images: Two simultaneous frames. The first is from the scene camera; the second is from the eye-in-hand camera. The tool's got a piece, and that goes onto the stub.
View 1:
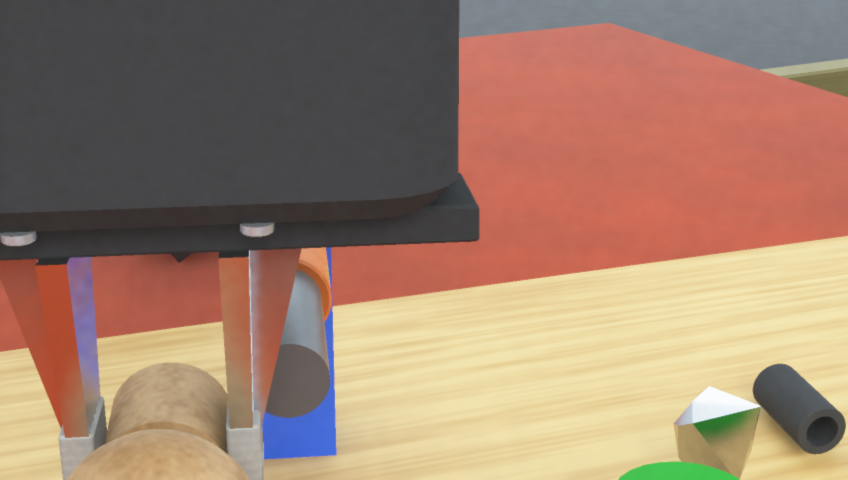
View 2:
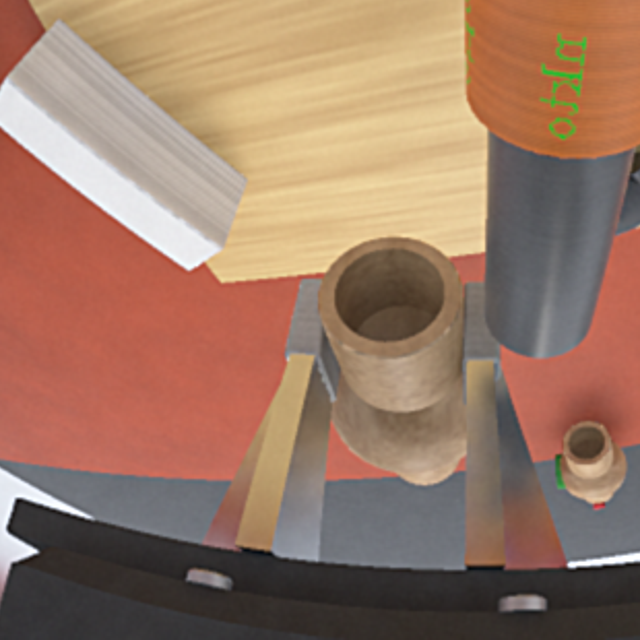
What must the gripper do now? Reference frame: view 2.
Tilt the piece's back end 3 degrees closer to the camera, pivoting on its leading end. Move the piece 21 mm right and 5 mm closer to the camera. Then push it straight on.
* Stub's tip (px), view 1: (288, 381)
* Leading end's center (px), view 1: (172, 413)
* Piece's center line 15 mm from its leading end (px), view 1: (166, 460)
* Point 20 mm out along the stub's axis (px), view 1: (291, 437)
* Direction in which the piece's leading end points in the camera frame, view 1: [-0.12, -0.40, 0.91]
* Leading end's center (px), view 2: (389, 292)
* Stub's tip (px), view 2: (538, 311)
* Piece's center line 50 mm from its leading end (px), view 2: (416, 418)
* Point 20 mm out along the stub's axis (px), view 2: (528, 378)
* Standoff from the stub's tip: 2 mm
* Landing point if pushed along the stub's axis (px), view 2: (387, 285)
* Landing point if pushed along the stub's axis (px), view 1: (172, 408)

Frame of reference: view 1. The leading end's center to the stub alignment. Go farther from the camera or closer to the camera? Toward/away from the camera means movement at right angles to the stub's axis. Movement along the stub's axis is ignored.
Closer

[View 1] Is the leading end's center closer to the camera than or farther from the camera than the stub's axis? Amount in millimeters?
Farther, 6 mm
